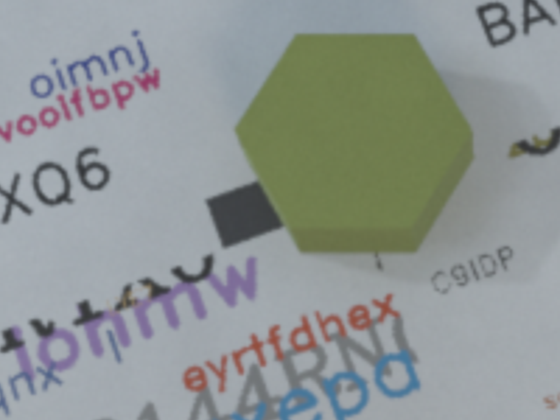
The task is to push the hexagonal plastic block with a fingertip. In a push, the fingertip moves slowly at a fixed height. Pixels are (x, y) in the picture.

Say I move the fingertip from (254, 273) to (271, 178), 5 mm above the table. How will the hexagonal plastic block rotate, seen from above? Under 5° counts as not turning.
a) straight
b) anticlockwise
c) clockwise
c
